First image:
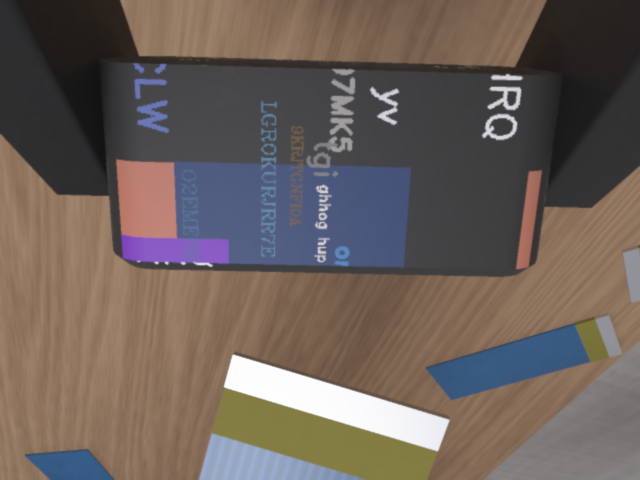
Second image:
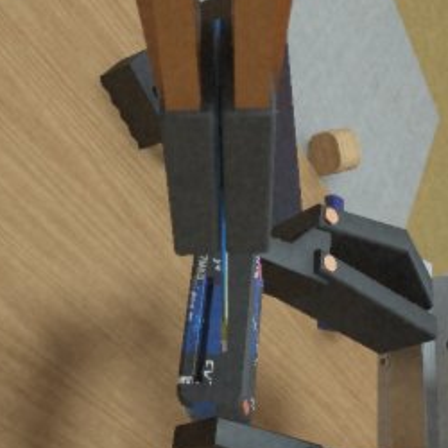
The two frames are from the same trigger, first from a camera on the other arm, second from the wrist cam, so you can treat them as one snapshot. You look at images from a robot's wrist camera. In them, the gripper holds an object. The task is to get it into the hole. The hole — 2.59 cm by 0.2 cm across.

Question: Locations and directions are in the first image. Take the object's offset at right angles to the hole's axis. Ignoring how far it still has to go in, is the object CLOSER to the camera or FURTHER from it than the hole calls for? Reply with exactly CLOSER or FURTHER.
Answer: CLOSER
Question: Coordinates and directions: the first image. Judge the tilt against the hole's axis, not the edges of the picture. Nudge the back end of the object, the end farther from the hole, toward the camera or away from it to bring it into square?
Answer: Away from it
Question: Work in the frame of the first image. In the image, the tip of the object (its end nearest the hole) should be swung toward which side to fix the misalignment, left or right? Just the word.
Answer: left
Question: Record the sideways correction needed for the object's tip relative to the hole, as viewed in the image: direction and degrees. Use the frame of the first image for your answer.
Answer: Left, 14°
